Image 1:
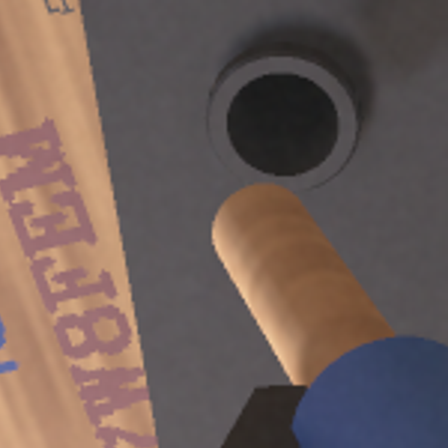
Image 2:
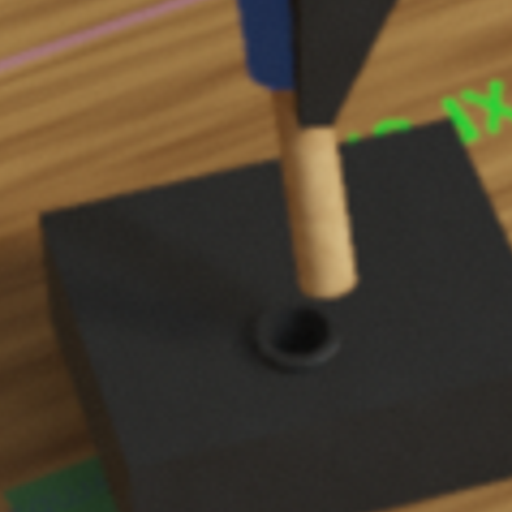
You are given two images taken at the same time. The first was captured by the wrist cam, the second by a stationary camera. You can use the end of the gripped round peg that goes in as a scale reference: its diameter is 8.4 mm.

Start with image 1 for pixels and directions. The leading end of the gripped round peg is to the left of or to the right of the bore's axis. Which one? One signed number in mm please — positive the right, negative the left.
-0.4
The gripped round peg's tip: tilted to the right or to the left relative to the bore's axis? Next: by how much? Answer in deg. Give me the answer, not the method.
17° left
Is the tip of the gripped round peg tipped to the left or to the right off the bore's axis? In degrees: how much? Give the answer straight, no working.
17° left
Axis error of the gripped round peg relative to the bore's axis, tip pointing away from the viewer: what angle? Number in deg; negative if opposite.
6
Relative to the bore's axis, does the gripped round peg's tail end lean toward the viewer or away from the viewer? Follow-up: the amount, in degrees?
6° toward
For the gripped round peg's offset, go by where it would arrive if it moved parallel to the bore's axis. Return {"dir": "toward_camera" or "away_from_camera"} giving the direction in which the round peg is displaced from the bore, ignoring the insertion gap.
{"dir": "away_from_camera"}
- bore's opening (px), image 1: [282, 125]
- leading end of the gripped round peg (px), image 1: [260, 229]
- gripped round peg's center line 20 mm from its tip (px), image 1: [323, 326]
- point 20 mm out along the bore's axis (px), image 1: [266, 223]
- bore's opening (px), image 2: [297, 330]
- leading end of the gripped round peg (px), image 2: [327, 282]
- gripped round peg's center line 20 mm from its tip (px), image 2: [310, 168]
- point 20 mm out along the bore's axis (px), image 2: [295, 244]
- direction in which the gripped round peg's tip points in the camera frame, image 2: [0.12, 0.80, 0.59]
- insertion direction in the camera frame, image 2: [0.01, 0.59, 0.81]
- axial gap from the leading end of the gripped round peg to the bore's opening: 11.6 mm
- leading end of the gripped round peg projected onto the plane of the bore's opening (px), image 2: [328, 332]
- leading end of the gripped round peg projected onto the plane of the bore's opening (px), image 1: [270, 172]
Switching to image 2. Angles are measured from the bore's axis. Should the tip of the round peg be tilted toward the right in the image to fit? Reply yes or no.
no
